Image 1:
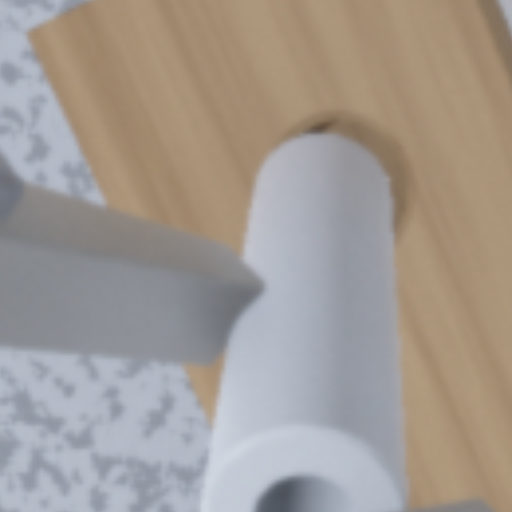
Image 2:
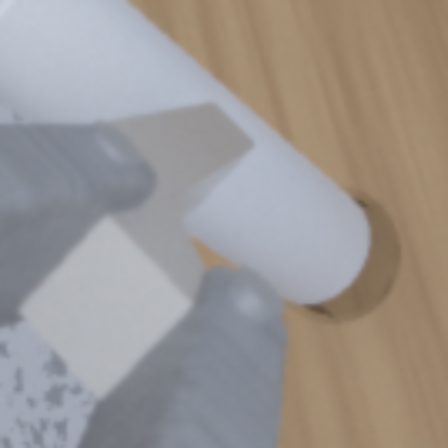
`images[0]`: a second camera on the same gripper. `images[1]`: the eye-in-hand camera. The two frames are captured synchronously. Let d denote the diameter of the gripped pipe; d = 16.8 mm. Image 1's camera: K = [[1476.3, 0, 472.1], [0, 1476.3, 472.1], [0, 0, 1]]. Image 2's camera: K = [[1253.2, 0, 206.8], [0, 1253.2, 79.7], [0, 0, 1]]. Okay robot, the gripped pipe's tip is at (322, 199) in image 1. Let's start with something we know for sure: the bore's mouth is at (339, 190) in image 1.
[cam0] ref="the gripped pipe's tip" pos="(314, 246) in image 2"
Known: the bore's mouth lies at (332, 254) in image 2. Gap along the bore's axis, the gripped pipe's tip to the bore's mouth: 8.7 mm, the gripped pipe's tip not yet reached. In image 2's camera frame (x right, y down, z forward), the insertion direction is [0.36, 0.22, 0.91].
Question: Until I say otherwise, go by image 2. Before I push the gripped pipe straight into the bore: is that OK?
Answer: Not yet. Swing the gripped pipe's rear end 11° toward the bottom of the picture and 17° to the near side, pivoting on its tip. Then guide it straight in.
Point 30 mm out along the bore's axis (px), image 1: (266, 218)
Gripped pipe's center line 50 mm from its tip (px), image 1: (312, 386)
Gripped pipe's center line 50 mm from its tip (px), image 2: (104, 82)
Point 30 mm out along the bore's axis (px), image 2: (268, 231)
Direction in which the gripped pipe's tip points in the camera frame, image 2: [0.53, 0.46, 0.71]
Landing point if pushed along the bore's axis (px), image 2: (331, 252)
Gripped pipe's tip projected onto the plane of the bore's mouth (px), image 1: (341, 192)
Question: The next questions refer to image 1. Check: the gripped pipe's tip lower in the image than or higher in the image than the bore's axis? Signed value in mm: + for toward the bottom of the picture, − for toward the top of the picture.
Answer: +0.3
